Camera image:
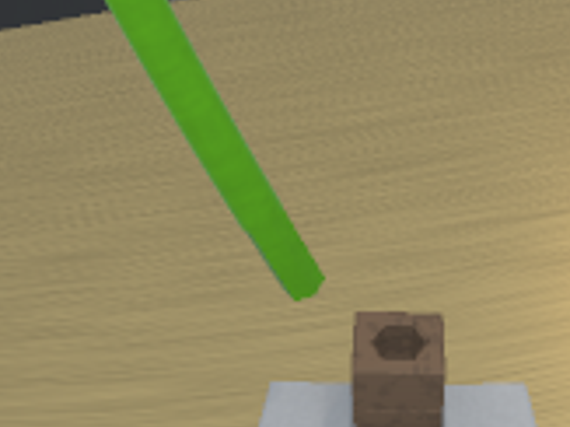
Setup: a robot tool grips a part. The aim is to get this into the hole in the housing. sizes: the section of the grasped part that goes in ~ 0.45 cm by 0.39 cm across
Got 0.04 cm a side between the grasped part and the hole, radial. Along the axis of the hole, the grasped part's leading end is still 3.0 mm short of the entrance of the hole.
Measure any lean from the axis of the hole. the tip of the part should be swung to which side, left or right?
left
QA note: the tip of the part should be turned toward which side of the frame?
Left
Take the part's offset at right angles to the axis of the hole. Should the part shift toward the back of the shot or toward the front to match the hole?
Toward the front
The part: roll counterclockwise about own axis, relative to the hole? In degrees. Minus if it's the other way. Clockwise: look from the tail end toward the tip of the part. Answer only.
8
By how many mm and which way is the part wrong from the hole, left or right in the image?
8.9 mm left
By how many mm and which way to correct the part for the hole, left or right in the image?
8.9 mm right
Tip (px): [306, 286]
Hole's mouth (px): [398, 339]
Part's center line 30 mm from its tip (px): [155, 35]
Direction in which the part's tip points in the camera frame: [0.35, 0.80, 0.48]
